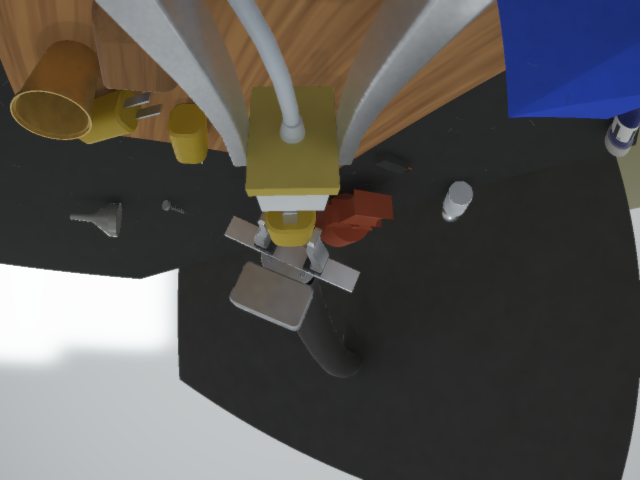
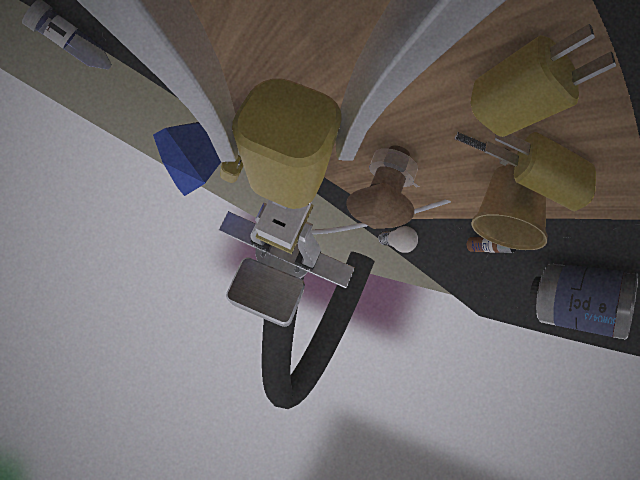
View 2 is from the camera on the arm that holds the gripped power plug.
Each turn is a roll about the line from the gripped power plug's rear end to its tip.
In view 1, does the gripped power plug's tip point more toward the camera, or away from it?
toward
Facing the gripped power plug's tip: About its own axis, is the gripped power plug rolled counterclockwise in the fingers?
yes
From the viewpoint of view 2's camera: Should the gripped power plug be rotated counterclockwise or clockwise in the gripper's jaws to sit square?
counterclockwise
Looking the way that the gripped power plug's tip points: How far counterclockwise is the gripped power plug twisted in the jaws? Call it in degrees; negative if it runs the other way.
-26
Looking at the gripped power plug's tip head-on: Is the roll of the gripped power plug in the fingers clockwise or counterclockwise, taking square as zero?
counterclockwise
